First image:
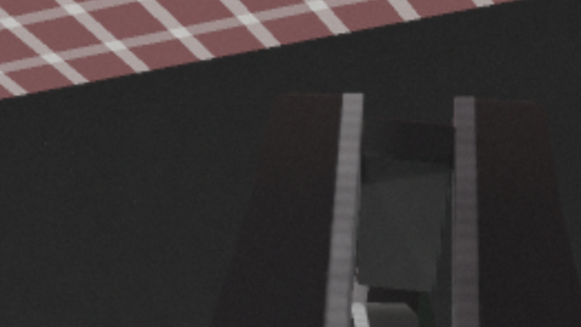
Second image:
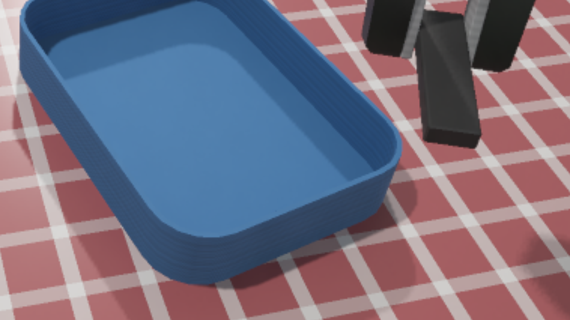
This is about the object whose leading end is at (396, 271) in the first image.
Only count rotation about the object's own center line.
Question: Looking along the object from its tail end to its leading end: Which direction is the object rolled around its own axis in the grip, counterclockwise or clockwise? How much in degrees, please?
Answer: Clockwise, 2.9°
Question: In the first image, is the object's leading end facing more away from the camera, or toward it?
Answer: Away
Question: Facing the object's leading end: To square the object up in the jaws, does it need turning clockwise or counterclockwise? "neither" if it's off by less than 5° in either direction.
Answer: neither
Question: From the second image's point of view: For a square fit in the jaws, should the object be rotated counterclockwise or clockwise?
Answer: Clockwise
